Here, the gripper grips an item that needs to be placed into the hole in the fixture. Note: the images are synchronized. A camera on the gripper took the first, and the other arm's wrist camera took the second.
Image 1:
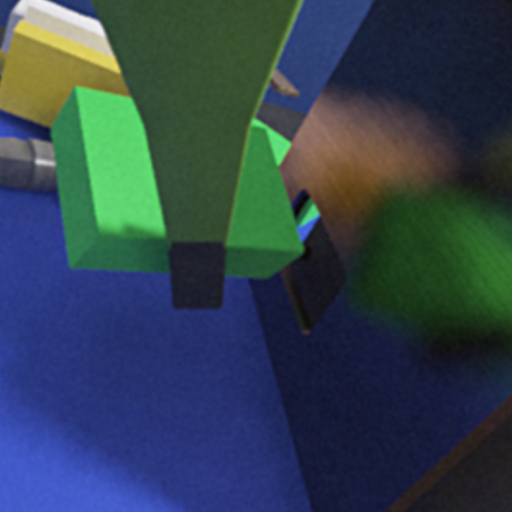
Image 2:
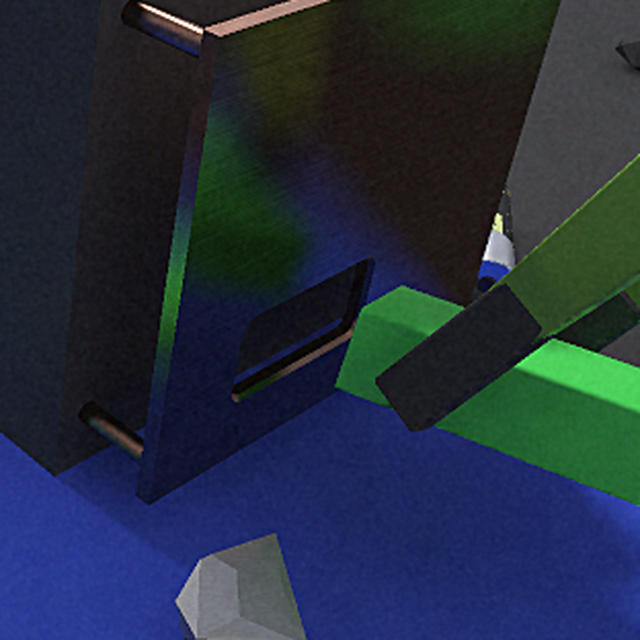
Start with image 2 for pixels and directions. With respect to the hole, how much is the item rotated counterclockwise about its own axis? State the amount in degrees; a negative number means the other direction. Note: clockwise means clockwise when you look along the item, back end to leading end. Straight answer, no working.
-21.9
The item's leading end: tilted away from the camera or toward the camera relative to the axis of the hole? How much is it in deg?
14.4° toward
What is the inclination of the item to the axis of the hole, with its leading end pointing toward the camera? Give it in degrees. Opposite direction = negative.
+14.4
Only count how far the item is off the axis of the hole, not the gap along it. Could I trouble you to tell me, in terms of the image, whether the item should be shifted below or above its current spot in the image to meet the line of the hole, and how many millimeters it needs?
Below, 5.7 mm
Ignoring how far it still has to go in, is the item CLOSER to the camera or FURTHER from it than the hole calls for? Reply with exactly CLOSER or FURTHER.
CLOSER
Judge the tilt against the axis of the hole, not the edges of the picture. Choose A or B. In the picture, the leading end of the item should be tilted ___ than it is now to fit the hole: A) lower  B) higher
B
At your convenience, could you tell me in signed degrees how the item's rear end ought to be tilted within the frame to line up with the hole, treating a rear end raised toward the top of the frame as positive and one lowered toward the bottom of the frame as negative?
-10.5°
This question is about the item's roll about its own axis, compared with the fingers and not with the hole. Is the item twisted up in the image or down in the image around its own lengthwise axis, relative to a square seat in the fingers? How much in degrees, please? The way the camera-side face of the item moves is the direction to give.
0.5° down
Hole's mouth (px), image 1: (304, 256)
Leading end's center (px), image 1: (265, 201)
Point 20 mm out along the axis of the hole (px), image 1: (239, 236)
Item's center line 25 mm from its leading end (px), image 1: (184, 191)
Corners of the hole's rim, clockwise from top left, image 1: (303, 187), (346, 278), (304, 335), (271, 239)
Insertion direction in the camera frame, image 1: [0.92, 0.26, 0.31]
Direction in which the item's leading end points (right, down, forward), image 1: [0.85, 0.06, 0.53]
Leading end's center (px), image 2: (370, 333)
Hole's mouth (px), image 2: (305, 328)
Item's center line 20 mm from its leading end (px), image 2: (472, 371)
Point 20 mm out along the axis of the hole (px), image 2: (384, 375)
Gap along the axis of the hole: 16.8 mm
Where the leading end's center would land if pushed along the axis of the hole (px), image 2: (302, 294)
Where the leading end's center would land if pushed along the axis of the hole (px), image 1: (319, 220)
